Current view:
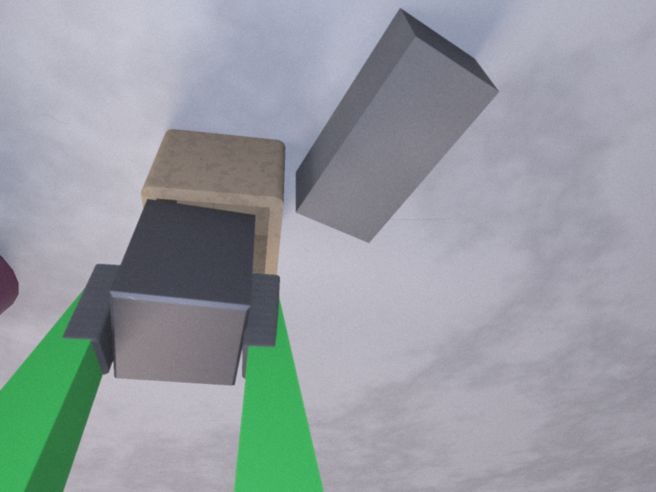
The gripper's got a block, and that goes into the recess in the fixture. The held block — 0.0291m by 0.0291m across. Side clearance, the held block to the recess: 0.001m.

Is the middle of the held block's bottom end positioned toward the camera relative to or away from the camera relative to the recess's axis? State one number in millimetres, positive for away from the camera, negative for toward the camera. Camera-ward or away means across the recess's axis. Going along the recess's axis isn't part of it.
-0.1
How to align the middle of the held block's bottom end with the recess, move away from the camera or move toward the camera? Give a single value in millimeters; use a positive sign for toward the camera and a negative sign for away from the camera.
-0.1
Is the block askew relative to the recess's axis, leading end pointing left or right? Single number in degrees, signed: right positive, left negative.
-1
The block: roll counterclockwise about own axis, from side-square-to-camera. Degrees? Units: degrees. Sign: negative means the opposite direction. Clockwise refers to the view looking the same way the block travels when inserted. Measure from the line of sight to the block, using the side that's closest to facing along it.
5
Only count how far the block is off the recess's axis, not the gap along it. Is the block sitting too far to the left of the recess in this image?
Yes
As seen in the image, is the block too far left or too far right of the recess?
Too far left
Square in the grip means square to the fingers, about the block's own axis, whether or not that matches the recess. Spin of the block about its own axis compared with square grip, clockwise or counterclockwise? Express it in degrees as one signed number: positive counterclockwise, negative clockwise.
-6
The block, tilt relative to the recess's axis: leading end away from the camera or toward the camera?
Away
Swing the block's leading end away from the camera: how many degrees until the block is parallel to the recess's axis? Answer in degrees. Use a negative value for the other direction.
-6
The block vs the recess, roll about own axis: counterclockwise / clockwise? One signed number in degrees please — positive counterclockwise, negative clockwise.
-6
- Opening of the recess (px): (215, 243)
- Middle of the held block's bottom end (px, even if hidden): (199, 246)
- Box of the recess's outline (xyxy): [156, 198, 269, 281]
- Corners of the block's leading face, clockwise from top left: (151, 200), (252, 215), (240, 285), (149, 275)
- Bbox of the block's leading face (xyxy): [149, 200, 252, 285]
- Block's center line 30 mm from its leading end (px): (183, 321)
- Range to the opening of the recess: 14.3 cm
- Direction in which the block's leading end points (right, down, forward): [-0.10, -0.61, 0.78]
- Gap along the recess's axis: 2.5 mm
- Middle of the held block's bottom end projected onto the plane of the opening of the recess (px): (200, 240)
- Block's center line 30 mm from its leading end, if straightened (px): (180, 328)
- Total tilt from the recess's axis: 6°
